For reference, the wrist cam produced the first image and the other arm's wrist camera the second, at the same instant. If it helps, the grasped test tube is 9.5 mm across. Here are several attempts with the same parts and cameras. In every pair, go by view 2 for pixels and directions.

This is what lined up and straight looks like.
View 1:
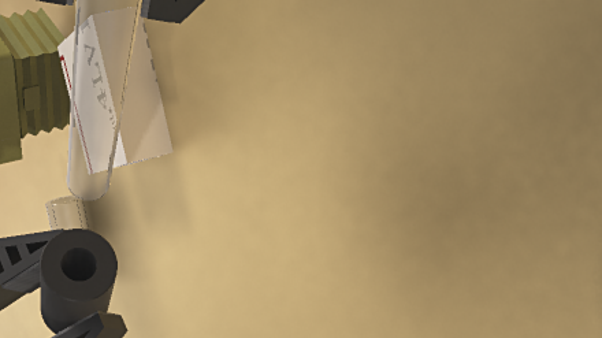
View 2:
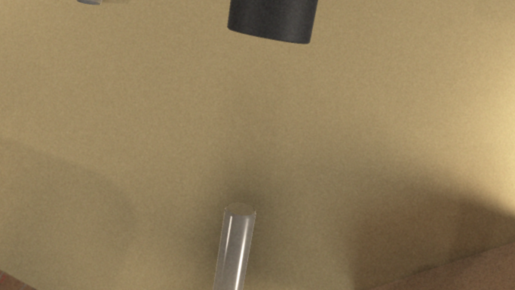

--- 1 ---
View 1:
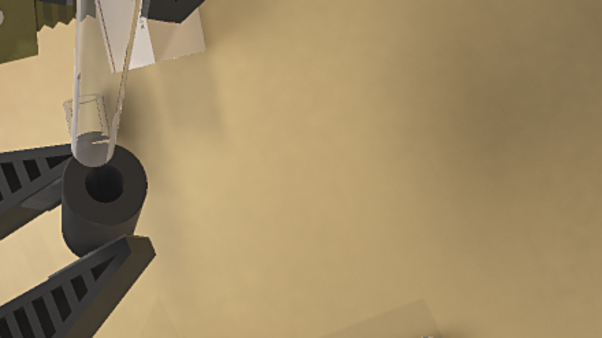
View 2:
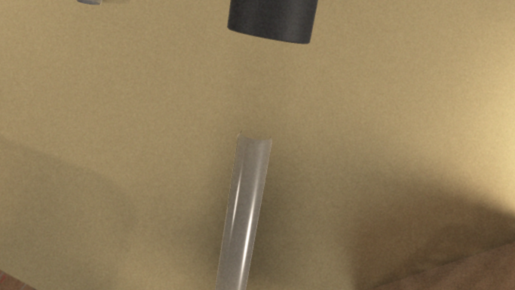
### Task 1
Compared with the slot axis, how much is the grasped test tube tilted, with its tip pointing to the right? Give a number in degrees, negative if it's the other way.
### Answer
0
